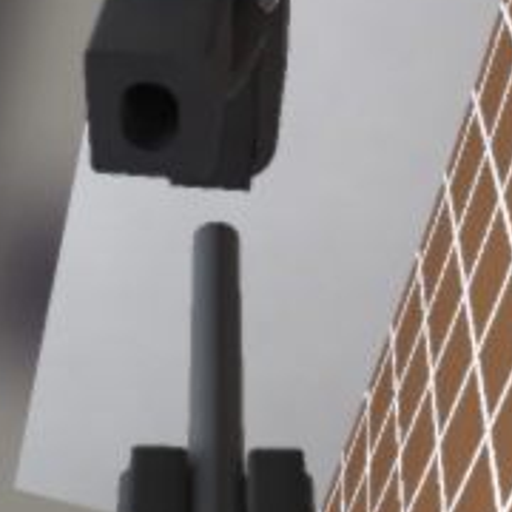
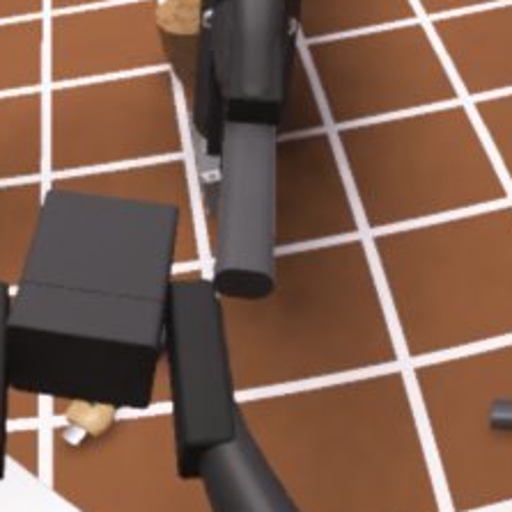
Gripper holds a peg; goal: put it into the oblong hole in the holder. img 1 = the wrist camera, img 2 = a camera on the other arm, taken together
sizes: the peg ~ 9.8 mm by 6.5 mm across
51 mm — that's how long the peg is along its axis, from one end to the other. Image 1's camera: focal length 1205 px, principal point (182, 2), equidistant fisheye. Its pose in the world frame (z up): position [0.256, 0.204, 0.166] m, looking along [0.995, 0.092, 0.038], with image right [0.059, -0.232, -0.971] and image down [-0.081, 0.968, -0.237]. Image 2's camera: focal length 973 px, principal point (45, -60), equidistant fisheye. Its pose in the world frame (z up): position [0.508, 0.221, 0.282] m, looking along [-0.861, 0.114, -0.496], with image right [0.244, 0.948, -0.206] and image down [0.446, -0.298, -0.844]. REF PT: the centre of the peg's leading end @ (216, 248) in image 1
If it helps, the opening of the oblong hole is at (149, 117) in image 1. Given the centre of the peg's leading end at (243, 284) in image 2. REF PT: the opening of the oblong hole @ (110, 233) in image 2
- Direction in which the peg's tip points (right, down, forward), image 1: [0.02, -0.50, 0.86]
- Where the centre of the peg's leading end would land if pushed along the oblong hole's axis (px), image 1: (216, 245)
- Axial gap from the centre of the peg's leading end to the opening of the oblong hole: 0.5 mm
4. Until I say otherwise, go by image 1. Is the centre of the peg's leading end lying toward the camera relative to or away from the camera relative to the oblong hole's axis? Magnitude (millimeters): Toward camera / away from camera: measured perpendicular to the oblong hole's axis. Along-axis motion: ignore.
Away, 19.6 mm
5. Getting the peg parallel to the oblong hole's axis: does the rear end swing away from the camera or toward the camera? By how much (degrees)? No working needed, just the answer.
Away, 1°
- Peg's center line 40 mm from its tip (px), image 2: (250, 136)
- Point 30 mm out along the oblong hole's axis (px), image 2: (137, 107)
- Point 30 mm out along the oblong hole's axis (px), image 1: (108, 277)
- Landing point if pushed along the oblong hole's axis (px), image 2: (242, 286)
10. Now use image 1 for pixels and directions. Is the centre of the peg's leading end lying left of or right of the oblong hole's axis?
Right
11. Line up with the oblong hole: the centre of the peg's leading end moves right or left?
Left
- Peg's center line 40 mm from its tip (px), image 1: (216, 478)
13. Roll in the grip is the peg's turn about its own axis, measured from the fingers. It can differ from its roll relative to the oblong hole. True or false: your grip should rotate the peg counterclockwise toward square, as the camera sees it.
False
